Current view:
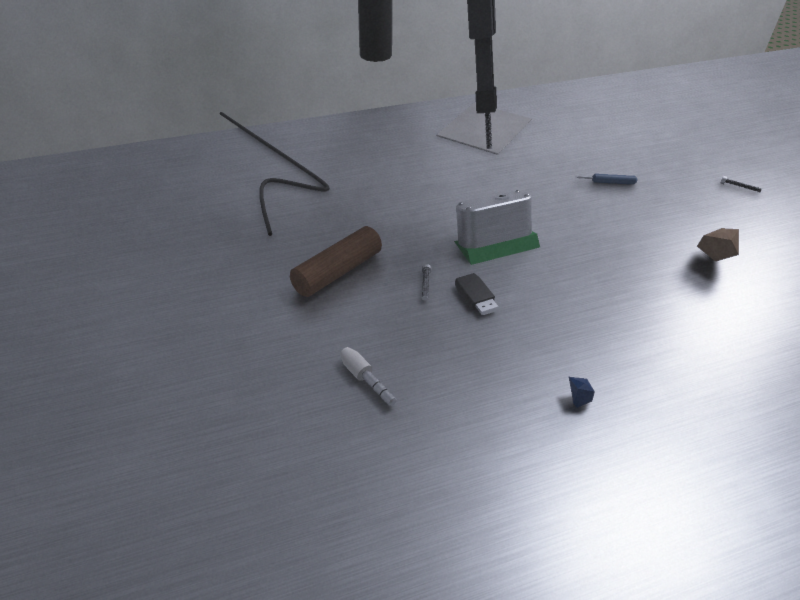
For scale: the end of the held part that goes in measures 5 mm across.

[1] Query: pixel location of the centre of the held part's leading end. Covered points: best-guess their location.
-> [489, 148]
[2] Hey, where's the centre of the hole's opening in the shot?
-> [502, 195]
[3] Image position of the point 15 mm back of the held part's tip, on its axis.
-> [488, 129]
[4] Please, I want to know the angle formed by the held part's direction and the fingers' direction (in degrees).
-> 0 degrees
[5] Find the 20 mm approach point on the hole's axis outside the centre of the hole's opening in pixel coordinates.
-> [501, 171]
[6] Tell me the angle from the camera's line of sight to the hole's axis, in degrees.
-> 73 degrees
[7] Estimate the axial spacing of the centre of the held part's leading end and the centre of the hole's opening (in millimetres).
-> 40.4 mm
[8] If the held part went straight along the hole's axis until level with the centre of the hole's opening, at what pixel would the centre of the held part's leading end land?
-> [491, 198]
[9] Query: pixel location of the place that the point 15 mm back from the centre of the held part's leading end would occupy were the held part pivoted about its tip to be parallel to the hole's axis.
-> [488, 129]
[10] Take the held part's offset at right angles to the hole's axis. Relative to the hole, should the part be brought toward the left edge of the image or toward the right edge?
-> It should be brought toward the right edge.
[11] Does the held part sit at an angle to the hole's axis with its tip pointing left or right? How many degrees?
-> 0 degrees
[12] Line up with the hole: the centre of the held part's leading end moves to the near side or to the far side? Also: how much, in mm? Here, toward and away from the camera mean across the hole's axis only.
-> Unclear from this view: somewhere between 4.0 mm to the near side and 8.0 mm to the far side. I'd look again from closer, or from another side.
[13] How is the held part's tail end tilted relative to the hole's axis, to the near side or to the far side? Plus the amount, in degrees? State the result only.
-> 0 degrees
